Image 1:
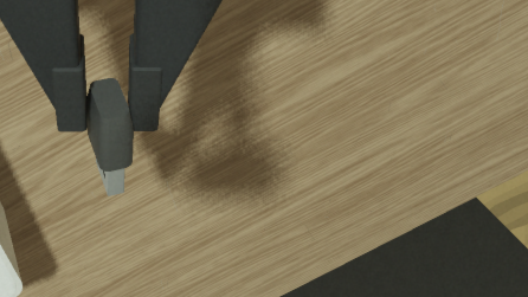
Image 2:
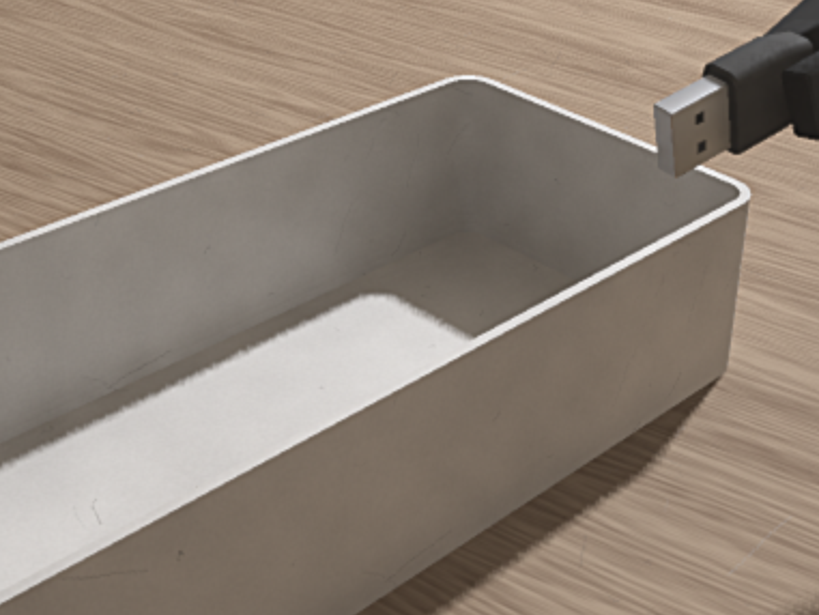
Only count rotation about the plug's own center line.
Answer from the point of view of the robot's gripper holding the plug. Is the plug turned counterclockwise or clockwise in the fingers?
Counterclockwise
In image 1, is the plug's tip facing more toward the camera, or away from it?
Away
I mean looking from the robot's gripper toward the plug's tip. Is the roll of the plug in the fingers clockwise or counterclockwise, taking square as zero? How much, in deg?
15° counterclockwise
